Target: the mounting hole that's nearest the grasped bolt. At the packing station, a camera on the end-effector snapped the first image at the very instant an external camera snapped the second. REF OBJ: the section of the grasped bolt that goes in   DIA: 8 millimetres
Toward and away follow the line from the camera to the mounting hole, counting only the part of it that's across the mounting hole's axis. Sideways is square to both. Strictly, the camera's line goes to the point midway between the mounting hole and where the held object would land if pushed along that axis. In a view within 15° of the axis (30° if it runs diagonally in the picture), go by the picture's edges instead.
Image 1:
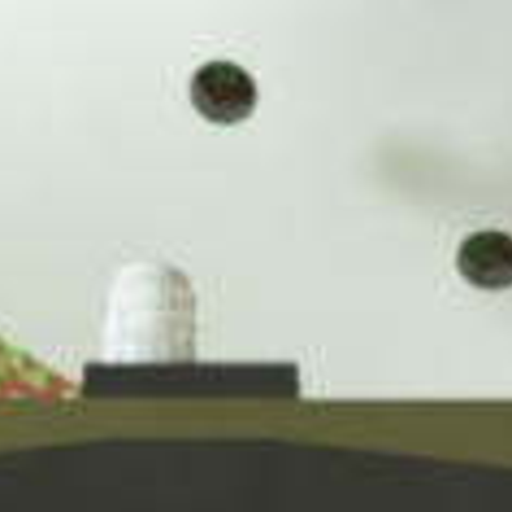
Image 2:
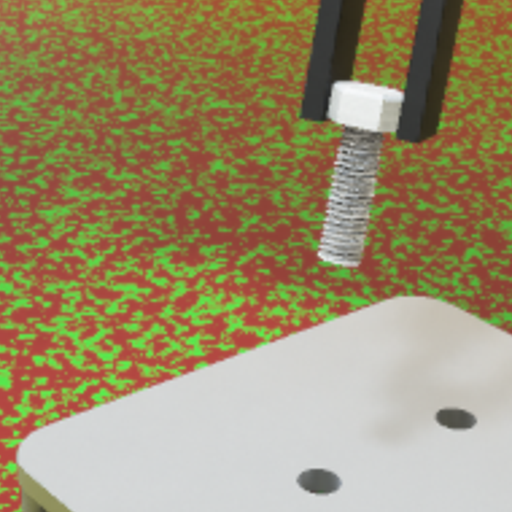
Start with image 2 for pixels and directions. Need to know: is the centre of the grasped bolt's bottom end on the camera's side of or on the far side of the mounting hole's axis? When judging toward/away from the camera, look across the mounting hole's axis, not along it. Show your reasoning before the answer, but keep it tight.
Image 2: tip at (339, 259), mounting hole at (319, 481)
Image 1: tip at (152, 294), mounting hole at (222, 93)
Let g be the gap along the axis, d the offset away from image 2's camera, and s the offset to the right in image 2
s ≈ 0.6 mm
In image 2 it looks 39.1 mm out along the axis: 0.83 g + 0.56 d = 39.1
In image 1 it looks 19.2 mm out along the axis: 0.45 g - 0.56 d + 0.7 s = 19.2
Solving: g = 45.2 mm, d = 2.8 mm
Answer: Far side
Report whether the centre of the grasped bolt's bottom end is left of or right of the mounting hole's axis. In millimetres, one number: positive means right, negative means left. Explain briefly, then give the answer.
Tip at (339, 259), mounting hole at (319, 481)
Gap along the axis ≈ 45.3 mm
Pushed straight in, it lands at (323, 473)
Its miss has a component of 3.1 px right
Scale that way ≈ 5.27 px/mm
Offset = 3.1 / 5.27 = 0.6 mm
Answer: 0.6
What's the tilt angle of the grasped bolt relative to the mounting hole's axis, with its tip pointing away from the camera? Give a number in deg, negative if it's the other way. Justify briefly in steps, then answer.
If it were straight, the grasped bolt would be seen about 65° from end-on
It's seen about 77° from end-on
Its rear end leans 77 - 65 = 12° away from the camera, so its tip points towards the camera
Answer: -12
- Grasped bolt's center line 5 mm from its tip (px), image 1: (151, 326)
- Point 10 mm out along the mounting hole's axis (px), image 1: (205, 128)
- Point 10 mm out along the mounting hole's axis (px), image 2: (322, 436)
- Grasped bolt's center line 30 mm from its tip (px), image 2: (370, 94)
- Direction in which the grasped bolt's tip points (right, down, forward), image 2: [-0.16, 0.96, 0.22]
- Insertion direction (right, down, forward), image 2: [-0.04, 0.92, 0.40]
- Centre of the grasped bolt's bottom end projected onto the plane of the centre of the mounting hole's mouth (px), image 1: (244, 94)
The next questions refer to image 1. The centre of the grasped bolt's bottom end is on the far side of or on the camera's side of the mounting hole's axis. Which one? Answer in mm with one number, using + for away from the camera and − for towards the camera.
-1.2
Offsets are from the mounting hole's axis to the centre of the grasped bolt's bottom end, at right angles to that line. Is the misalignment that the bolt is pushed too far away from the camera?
No
